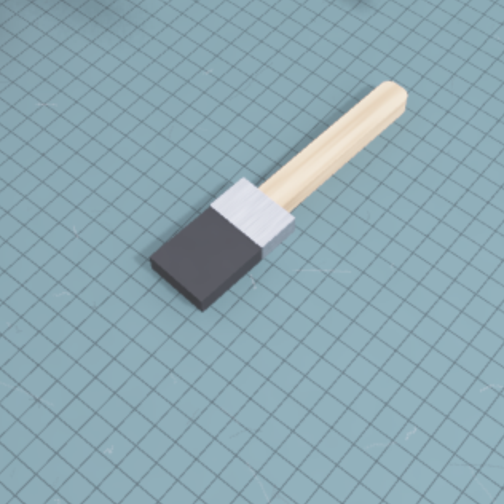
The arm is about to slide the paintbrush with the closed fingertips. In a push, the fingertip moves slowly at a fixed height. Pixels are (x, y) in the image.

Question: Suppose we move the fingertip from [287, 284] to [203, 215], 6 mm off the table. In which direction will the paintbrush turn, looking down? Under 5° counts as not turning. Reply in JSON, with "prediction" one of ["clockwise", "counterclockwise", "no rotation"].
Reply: {"prediction": "clockwise"}
